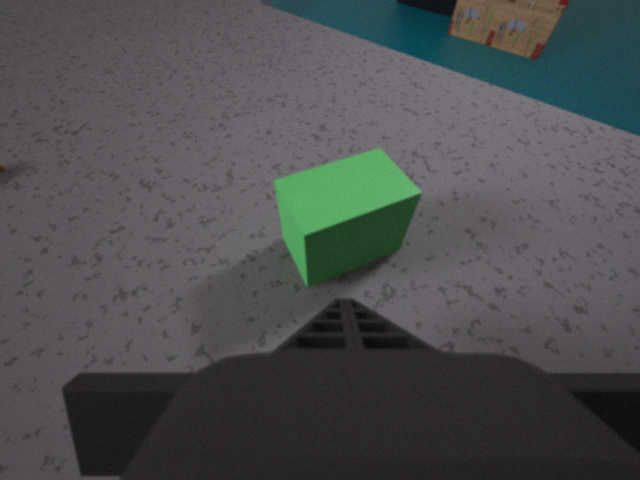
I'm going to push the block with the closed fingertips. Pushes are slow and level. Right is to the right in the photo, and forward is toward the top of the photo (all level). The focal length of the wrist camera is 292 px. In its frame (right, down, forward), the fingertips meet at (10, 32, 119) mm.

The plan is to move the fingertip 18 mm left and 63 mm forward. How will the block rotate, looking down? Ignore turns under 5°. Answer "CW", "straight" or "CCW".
CW
